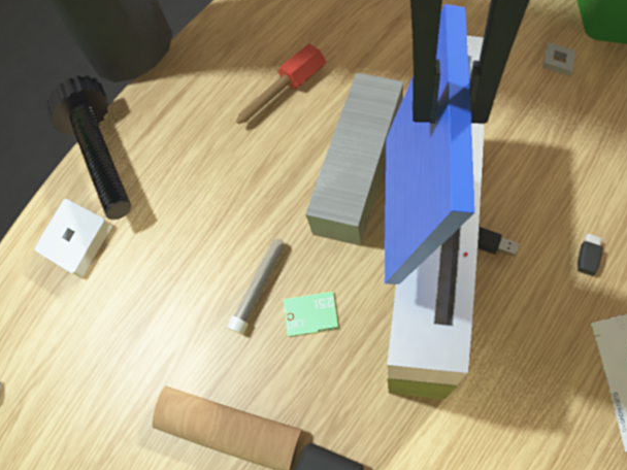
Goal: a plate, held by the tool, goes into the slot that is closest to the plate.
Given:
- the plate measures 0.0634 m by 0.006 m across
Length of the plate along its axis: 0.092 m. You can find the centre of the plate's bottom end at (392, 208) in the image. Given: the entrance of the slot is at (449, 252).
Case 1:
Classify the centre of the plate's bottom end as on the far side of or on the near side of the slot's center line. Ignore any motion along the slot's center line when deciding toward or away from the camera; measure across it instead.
far side
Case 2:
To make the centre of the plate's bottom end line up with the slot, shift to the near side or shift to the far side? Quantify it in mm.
8.0 mm to the near side
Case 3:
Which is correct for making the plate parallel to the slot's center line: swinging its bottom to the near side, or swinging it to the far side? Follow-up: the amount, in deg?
4° to the near side
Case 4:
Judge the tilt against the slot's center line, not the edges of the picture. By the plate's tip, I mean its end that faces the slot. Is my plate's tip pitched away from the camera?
Yes.
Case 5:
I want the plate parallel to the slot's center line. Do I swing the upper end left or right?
left
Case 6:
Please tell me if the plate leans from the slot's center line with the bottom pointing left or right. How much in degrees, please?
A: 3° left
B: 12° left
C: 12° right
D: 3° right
B
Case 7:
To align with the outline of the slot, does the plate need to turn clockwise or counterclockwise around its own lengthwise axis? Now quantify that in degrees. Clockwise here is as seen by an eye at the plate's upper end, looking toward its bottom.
6° clockwise
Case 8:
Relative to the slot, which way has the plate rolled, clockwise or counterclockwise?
counterclockwise
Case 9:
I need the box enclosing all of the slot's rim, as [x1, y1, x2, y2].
[434, 185, 463, 325]
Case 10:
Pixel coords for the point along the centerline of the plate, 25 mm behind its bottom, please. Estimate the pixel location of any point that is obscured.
(405, 186)
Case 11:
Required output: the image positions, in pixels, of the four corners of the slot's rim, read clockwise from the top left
(446, 185), (463, 187), (452, 325), (434, 323)
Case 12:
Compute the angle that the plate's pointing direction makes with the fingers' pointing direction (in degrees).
13
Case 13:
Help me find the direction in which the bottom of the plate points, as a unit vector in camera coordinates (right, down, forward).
[-0.19, 0.14, 0.97]
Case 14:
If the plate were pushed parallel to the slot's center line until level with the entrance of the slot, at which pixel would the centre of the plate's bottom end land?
(392, 228)
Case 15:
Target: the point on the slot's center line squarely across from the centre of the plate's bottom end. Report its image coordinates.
(454, 234)
